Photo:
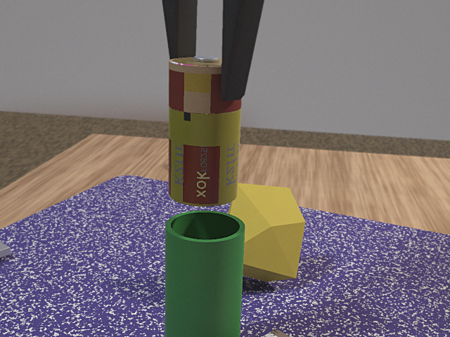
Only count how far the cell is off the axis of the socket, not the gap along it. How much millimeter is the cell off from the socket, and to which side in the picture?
1.2 mm to the left
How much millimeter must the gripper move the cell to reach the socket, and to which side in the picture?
1.2 mm to the right
